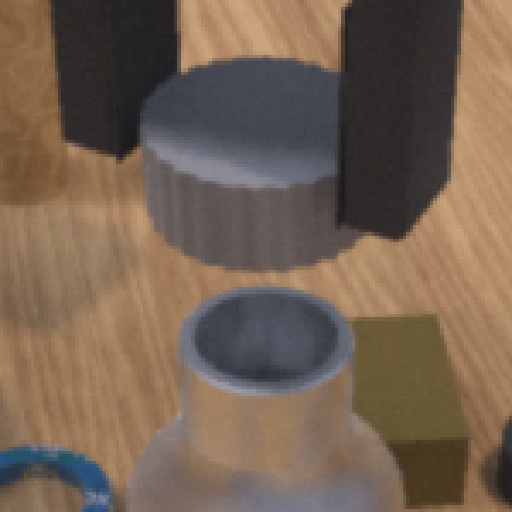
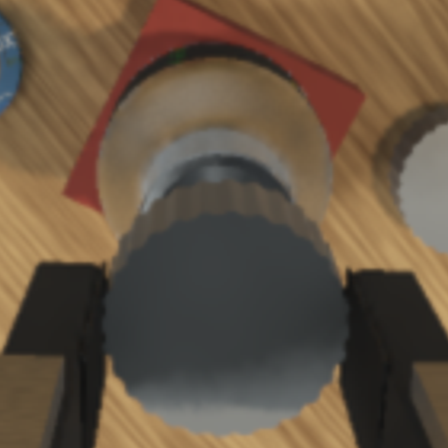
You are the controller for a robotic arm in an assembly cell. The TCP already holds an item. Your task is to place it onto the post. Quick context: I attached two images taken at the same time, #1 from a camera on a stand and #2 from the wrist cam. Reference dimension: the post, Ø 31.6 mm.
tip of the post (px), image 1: [266, 335]
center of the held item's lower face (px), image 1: [263, 202]
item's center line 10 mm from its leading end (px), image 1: [261, 152]
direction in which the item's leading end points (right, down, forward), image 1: [-0.07, 0.73, 0.68]
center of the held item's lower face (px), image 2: [222, 288]
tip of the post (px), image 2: [218, 230]
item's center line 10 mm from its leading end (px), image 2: [224, 312]
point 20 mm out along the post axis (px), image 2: [221, 264]
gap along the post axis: 29.2 mm
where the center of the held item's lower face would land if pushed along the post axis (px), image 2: [219, 235]
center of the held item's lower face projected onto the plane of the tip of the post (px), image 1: [263, 338]
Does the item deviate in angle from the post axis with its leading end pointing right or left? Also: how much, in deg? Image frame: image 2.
0°
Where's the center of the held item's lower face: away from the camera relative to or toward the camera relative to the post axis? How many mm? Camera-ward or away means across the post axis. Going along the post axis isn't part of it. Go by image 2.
1.0 mm away
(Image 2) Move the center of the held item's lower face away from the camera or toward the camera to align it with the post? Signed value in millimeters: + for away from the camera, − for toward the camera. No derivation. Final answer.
-1.0
